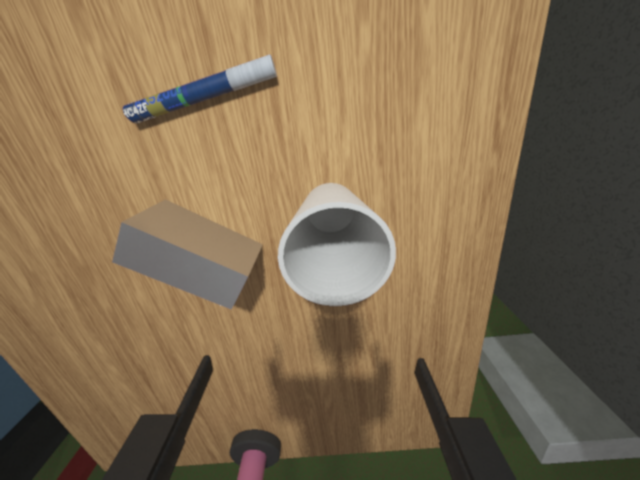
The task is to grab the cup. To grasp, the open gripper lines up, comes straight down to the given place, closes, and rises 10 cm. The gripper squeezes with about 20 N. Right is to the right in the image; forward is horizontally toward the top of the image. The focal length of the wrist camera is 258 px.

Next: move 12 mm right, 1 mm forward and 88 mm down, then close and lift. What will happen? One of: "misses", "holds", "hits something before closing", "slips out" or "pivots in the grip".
holds

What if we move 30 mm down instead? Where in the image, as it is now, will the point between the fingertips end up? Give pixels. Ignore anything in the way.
[315, 322]

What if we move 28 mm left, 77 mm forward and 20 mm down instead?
[254, 209]

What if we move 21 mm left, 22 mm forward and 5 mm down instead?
[271, 324]

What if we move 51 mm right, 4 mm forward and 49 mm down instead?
[389, 298]

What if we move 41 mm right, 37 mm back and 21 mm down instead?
[377, 376]

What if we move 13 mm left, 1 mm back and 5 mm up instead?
[289, 373]

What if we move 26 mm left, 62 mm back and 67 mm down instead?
[286, 348]
